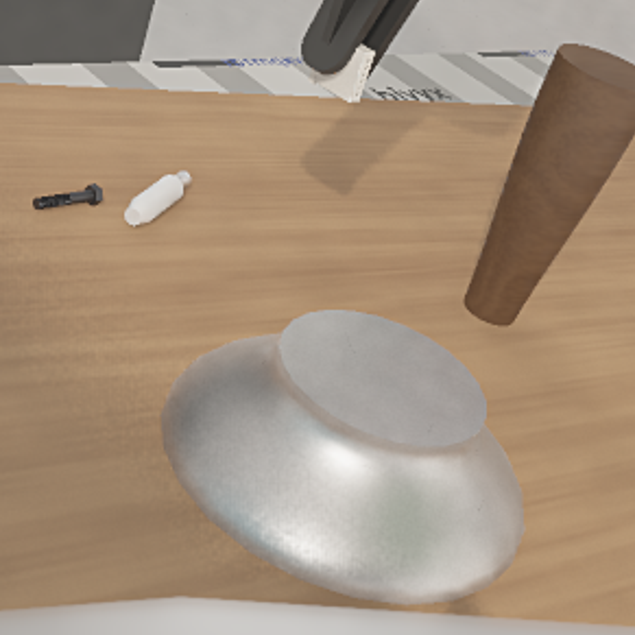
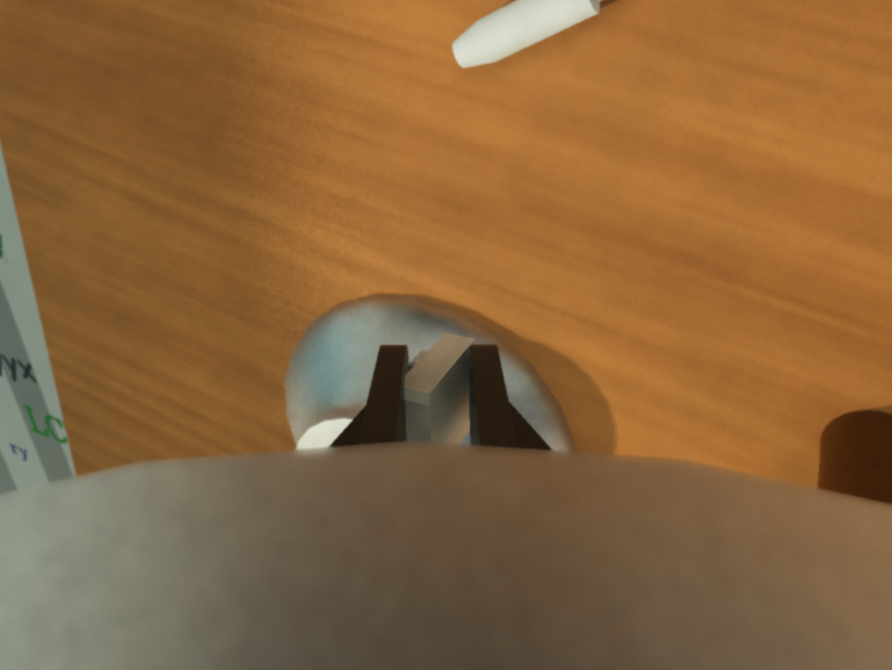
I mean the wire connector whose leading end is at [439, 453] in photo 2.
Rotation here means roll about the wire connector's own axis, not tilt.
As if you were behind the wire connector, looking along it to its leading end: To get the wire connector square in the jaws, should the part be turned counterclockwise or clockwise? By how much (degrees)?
24 deg counterclockwise

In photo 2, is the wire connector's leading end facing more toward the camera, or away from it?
Away

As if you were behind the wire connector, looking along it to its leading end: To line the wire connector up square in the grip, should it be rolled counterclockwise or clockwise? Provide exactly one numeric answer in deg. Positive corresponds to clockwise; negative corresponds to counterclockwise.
-24

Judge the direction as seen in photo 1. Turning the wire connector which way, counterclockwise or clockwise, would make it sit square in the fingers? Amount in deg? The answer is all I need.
24 deg clockwise

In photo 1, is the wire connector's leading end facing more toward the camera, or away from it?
Toward

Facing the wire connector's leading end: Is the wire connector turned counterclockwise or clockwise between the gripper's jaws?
Counterclockwise
